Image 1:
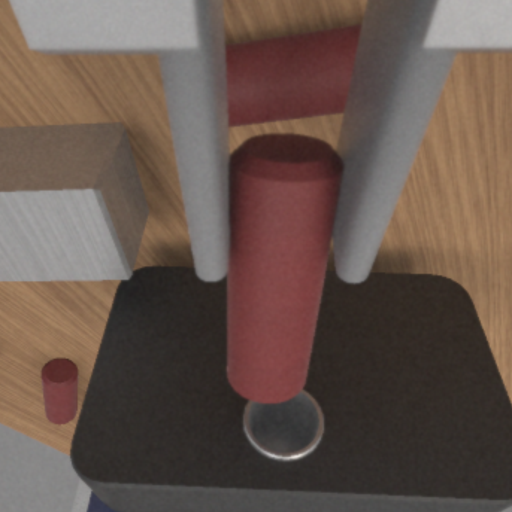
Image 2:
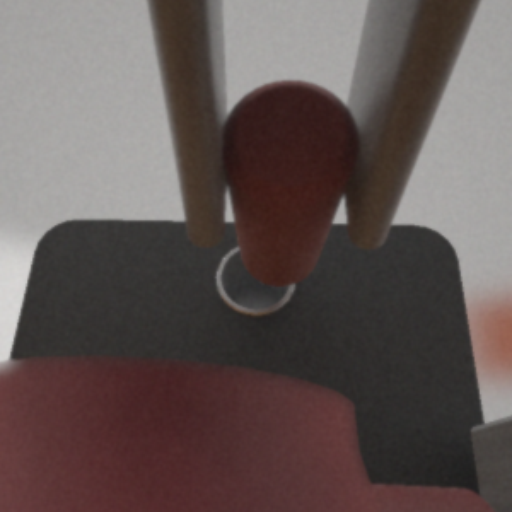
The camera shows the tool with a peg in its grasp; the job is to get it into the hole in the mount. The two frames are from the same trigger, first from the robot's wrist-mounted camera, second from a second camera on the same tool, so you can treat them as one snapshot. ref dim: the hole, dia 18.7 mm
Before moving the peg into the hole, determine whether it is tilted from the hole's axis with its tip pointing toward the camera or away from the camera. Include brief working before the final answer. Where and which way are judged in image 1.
If it were straight, the peg would be seen about 30° from end-on
It's seen about 42° from end-on
Its tail end leans 42 - 30 = 12° away from the camera, so its tip points toward the camera
Answer: Toward

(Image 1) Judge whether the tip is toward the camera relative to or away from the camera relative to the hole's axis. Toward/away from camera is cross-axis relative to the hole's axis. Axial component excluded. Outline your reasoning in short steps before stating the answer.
Image 1: tip at (266, 378), hole at (283, 418)
Image 2: tip at (279, 250), hole at (255, 277)
Let g be the gap along the axis, d the offset away from image 1's camera, and s the offset to the right in image 1
s ≈ -5.7 mm
In image 1 it looks 8.2 mm out along the axis: 0.43 g + 0.9 d + 0.05 s = 8.2
In image 2 it looks 6.3 mm out along the axis: 0.43 g - 0.89 d + 0.14 s = 6.3
Solving: g = 18.1 mm, d = 0.8 mm
Answer: Away
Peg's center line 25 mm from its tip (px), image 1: (274, 292)
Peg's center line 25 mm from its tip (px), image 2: (283, 212)
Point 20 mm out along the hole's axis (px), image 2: (256, 239)
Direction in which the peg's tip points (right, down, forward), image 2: [0.06, 0.20, 0.98]
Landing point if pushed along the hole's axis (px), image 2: (276, 282)
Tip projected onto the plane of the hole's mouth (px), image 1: (262, 412)
